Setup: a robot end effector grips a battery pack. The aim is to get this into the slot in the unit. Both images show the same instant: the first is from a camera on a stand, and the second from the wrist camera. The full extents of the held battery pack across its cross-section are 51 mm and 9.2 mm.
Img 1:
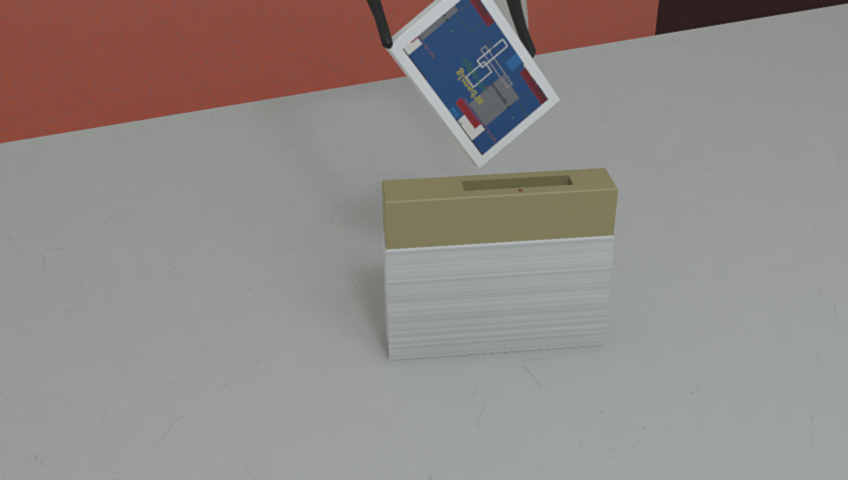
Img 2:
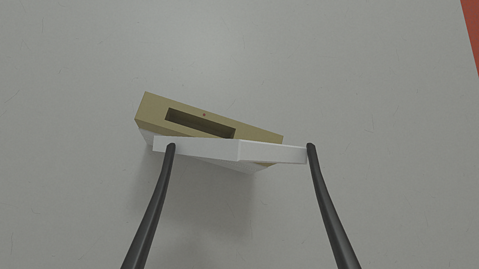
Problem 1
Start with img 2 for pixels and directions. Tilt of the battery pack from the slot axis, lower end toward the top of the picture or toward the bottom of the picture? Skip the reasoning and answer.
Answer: Up
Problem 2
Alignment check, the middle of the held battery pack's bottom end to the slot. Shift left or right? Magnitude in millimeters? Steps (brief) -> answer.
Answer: Lower end at (188,146), slot at (201,124)
Gap along the axis ≈ 15.9 mm
Pushed straight in, it lands at (187,150)
Its miss has a component of 12.2 px left
Scale that way ≈ 1.39 px/mm
Offset = 12.2 / 1.39 = 8.8 mm
Answer: Right, 8.8 mm
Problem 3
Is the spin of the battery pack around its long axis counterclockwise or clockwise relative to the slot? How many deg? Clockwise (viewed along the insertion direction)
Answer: Counterclockwise, 16 deg
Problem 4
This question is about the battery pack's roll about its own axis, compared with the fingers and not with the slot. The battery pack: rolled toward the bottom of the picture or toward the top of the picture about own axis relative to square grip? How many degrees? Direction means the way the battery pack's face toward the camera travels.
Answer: Up, 7 deg
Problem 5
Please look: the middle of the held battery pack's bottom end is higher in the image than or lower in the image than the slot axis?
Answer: Lower
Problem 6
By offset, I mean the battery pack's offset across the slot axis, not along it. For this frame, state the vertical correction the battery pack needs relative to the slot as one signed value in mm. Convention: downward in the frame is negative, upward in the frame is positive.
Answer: +19.6 mm
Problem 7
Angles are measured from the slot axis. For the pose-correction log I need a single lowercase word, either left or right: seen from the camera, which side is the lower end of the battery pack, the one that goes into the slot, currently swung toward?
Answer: left
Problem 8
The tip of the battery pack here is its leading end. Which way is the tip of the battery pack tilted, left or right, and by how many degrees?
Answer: Left, 32 degrees
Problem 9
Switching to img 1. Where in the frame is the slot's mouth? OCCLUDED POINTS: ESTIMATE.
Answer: (517,182)
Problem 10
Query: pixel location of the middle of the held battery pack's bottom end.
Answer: (517,133)
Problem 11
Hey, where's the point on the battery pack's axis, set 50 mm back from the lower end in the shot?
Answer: (459,52)
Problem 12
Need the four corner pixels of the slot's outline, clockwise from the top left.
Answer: (461,181), (568,175), (573,184), (464,190)
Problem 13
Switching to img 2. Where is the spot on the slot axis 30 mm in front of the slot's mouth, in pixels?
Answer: (204,112)
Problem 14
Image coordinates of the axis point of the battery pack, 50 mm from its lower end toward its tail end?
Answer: (240,150)
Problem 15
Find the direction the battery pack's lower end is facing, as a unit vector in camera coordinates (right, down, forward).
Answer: [-0.69, -0.01, 0.72]
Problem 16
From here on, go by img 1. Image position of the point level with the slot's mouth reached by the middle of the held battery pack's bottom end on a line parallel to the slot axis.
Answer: (515,162)
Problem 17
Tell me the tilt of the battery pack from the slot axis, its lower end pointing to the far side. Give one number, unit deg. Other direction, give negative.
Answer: +5
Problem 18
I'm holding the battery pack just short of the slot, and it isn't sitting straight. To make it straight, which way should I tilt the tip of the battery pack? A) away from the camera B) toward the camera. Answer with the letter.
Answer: B
